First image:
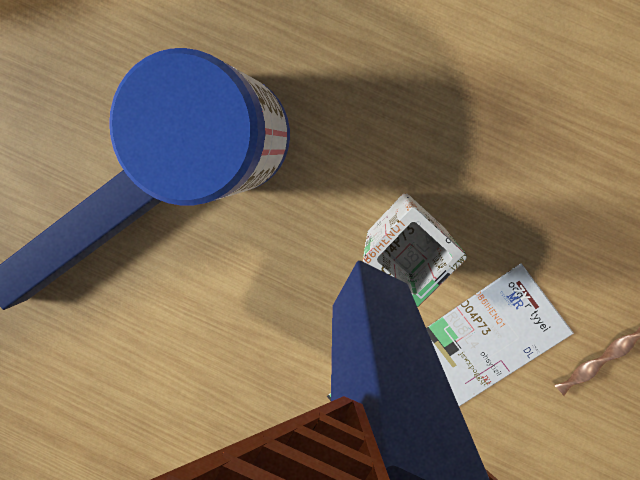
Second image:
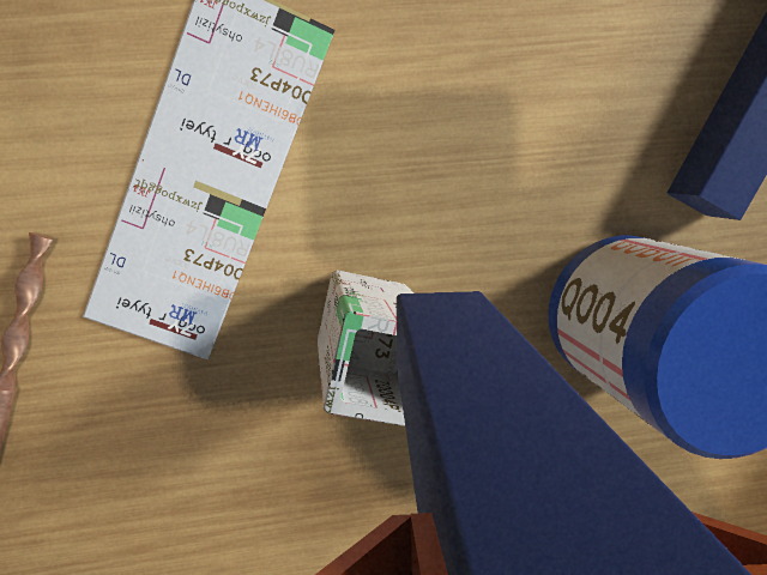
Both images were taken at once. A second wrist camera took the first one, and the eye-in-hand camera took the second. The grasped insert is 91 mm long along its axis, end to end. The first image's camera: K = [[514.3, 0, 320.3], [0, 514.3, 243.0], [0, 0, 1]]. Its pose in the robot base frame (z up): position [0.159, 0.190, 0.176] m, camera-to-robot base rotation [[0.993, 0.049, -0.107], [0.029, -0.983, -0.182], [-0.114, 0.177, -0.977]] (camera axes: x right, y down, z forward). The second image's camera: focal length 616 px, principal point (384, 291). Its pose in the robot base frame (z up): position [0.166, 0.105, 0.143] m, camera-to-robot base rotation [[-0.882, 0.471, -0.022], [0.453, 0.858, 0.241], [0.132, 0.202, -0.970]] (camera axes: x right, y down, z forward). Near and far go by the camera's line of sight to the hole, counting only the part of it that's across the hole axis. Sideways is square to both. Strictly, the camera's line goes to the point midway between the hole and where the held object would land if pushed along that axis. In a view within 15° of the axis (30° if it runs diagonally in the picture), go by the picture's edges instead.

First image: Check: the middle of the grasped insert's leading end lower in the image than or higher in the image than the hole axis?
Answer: Lower
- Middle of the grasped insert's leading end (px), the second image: (440, 334)
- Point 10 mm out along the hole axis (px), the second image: (392, 387)
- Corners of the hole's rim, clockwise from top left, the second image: (356, 327), (432, 342), (414, 414), (339, 402)
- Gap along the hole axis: 19 mm
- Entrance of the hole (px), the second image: (386, 372)
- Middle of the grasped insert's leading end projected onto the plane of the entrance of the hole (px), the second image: (422, 313)
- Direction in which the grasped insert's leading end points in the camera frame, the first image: [0.03, -0.25, 0.97]
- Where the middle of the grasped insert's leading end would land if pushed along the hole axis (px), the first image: (371, 281)
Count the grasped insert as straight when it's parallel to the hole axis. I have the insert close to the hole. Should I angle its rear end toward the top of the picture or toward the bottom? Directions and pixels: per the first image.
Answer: Top
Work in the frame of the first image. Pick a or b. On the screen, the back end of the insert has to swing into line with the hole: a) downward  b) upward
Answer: b
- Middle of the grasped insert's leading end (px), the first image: (370, 296)
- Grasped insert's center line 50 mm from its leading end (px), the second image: (486, 440)
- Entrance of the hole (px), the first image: (414, 258)
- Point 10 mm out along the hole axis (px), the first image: (416, 265)
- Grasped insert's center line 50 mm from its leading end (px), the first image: (385, 380)
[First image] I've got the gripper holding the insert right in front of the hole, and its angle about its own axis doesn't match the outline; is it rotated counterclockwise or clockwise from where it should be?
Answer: It's rotated 14° counterclockwise from where it should be.
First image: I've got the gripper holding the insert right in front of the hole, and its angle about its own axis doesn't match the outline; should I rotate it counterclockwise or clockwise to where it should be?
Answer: Rotate it 14° clockwise.
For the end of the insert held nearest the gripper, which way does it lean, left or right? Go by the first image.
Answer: right
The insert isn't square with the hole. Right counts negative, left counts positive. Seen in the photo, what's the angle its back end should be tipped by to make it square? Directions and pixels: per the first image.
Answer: 5°
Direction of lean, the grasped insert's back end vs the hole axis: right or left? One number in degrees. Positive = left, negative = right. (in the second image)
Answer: 5
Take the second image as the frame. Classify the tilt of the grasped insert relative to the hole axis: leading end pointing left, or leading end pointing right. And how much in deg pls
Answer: Right, 5 deg
